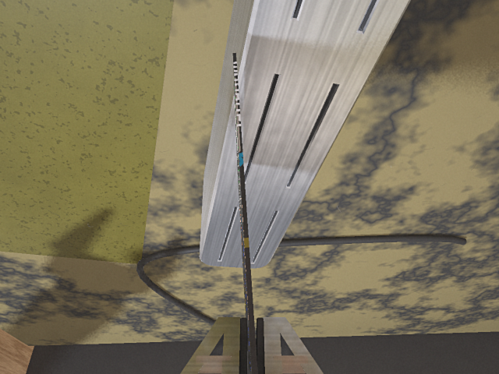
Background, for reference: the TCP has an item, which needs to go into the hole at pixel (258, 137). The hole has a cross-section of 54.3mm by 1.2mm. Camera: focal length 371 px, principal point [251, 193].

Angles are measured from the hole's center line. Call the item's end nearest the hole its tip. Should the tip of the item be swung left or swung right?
It should be swung right.
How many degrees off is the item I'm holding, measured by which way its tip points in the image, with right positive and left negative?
-2°
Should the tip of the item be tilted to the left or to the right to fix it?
The tip should be tilted to the right.
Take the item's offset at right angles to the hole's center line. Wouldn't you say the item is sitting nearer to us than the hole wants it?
Yes
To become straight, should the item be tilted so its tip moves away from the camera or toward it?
It should be tilted so its tip moves away from the camera.
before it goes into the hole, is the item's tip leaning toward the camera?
yes
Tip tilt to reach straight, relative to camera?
4° away from the camera.
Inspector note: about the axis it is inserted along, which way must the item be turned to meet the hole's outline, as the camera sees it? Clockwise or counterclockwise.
clockwise
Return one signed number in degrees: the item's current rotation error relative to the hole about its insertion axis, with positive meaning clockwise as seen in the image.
-12
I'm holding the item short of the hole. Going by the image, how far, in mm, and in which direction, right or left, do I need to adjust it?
7.2 mm, right
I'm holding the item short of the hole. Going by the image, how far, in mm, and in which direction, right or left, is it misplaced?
7.2 mm, left
